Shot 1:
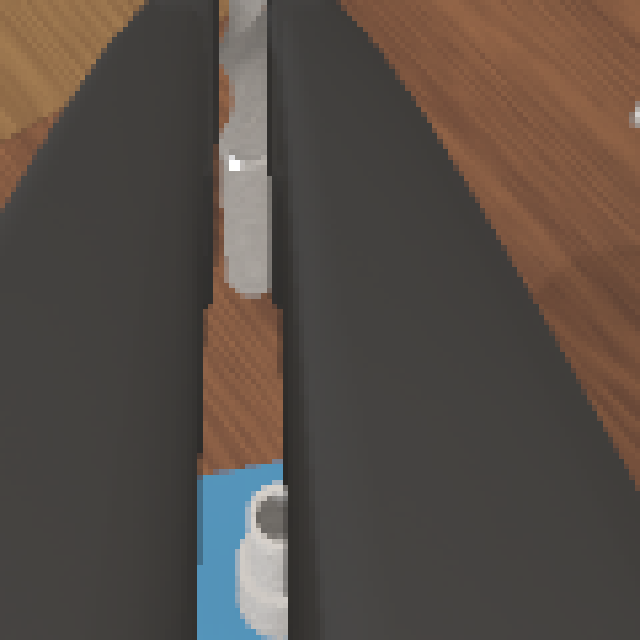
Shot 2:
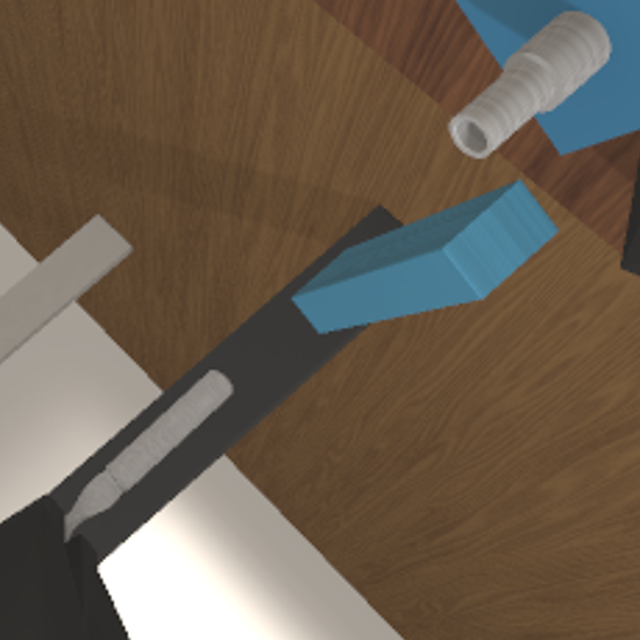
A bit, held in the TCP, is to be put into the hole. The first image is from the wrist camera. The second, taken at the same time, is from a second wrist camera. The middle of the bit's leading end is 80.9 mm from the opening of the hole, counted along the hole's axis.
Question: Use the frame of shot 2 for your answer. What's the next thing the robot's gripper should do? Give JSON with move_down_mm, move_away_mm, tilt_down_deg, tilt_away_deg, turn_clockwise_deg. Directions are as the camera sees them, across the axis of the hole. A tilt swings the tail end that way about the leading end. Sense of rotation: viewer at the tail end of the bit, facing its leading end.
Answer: {"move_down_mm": -4.6, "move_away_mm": -1.1, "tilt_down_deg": -1, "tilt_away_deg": 2, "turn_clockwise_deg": 0}
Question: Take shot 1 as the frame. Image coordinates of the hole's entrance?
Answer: (281, 515)
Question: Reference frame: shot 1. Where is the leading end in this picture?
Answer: (252, 275)
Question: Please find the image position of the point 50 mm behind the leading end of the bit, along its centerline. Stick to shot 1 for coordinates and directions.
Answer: (245, 67)
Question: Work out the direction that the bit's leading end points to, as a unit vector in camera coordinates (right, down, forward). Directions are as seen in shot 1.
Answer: [0.02, 0.66, 0.75]
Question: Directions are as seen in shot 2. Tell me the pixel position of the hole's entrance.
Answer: (470, 136)
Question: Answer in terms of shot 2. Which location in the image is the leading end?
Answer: (223, 380)
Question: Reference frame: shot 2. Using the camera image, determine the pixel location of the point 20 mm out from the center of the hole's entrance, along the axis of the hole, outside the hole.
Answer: (407, 191)
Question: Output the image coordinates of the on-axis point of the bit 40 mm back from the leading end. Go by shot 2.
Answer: (94, 499)
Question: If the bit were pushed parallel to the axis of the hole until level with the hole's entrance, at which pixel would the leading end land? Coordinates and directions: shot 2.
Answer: (481, 153)
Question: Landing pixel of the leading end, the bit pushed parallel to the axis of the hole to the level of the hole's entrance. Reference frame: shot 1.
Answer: (253, 520)
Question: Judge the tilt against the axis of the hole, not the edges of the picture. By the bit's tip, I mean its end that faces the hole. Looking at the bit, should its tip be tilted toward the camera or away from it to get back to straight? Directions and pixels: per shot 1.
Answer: toward
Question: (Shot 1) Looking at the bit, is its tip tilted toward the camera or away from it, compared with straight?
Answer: away
